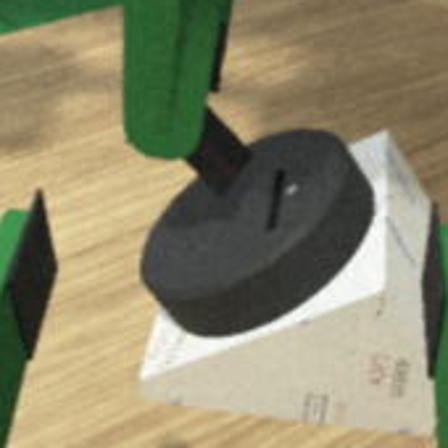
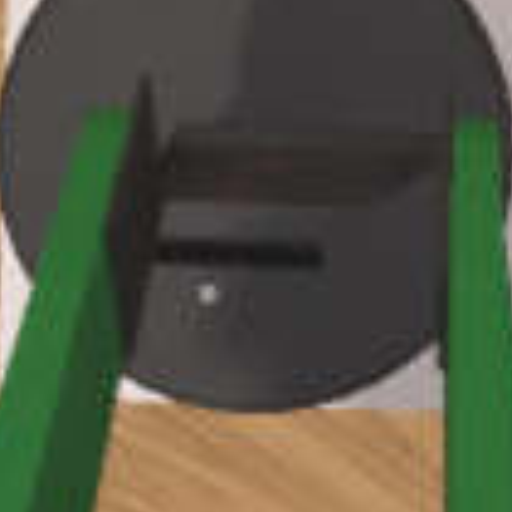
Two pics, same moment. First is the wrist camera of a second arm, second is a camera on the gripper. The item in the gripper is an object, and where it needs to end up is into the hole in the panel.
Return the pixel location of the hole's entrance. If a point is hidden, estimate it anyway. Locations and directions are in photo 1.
(275, 197)
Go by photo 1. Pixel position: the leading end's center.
(238, 175)
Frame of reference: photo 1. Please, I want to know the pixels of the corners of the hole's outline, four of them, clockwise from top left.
(276, 169), (285, 165), (274, 227), (264, 232)
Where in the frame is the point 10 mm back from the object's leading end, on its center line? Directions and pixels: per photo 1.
(208, 144)
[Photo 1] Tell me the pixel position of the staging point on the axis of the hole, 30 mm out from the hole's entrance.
(204, 96)
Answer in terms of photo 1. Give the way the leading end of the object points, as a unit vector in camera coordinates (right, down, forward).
[0.68, 0.72, 0.11]
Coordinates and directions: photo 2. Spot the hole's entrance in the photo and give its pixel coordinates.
(210, 252)
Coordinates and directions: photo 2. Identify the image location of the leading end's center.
(259, 195)
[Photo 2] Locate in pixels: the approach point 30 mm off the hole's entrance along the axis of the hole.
(164, 305)
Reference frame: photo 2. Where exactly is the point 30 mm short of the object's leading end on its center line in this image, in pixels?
(312, 143)
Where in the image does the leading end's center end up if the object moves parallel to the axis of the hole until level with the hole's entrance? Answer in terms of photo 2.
(265, 187)
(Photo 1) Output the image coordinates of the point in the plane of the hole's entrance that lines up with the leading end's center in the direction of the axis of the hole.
(251, 194)
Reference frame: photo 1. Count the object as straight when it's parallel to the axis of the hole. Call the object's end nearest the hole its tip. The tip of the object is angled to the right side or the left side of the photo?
It is angled to the right side.
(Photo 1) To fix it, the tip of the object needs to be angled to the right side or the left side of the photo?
It needs to be angled to the left side.
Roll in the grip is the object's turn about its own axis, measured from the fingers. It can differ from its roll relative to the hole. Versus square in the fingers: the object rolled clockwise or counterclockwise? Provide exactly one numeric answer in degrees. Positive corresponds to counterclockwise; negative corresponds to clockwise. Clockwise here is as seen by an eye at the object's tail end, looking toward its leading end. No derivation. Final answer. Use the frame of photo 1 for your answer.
2.1
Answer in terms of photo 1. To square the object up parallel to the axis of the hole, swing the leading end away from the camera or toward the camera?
away
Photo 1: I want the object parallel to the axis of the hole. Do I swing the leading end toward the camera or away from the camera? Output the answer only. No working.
away
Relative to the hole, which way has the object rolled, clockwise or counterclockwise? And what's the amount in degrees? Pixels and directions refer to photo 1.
counterclockwise, 0.1°
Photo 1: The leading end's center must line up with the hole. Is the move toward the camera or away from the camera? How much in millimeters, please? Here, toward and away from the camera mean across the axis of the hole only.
toward, 8.4 mm
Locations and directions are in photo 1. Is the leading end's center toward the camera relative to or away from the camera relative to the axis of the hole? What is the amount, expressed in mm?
away, 8.4 mm
